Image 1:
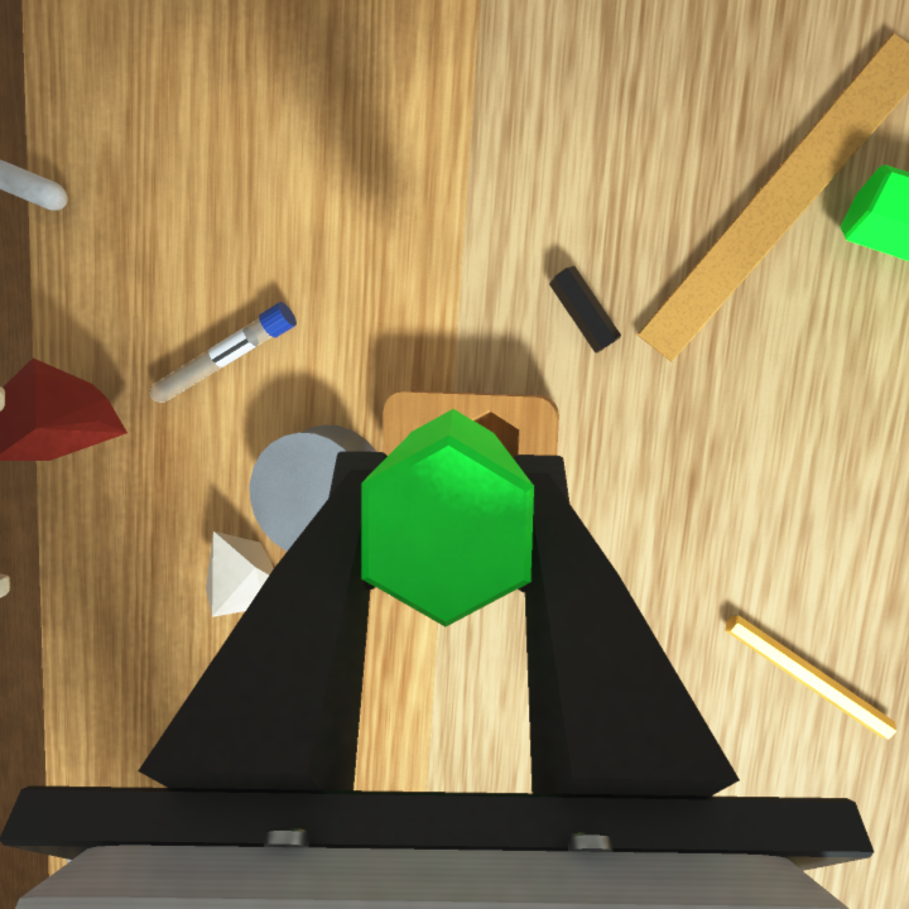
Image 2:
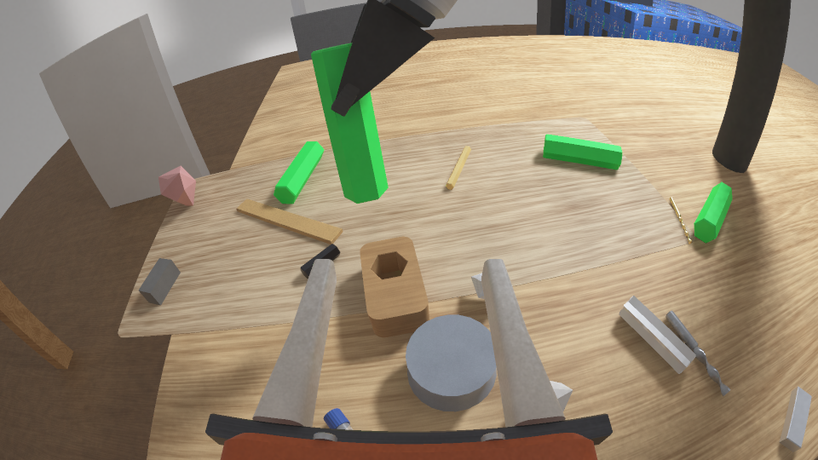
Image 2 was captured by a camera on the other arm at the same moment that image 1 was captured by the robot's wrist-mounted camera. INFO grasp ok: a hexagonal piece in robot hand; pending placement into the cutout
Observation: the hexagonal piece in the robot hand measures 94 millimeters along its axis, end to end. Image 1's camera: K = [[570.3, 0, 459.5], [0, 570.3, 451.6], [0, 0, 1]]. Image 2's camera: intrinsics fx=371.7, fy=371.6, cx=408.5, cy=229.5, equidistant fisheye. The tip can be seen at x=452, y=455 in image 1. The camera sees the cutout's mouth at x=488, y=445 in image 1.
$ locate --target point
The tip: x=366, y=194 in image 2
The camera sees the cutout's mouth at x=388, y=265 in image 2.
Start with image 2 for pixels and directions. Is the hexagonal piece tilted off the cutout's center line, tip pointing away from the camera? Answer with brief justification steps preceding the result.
If it were straight, the hexagonal piece would be seen about 53° from end-on
It's seen about 65° from end-on
Its tail end leans 65 - 53 = 12° away from the camera, so its tip points towards the camera
So: No
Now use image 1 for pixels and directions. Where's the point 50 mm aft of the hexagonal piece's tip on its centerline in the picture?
x=450, y=483
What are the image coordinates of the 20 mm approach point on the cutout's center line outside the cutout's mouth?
x=480, y=450
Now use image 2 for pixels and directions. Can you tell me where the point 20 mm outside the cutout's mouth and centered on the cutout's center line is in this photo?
x=385, y=247
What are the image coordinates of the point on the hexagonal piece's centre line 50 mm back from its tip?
x=350, y=119
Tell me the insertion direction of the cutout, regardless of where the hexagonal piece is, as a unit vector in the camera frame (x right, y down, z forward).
[0.09, 0.72, 0.69]
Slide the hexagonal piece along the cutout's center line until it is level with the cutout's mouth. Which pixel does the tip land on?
x=382, y=266
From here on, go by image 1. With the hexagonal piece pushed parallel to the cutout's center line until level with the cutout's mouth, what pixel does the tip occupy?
x=489, y=433
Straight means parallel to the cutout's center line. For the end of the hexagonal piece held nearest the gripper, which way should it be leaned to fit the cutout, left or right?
left
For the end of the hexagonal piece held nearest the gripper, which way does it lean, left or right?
right
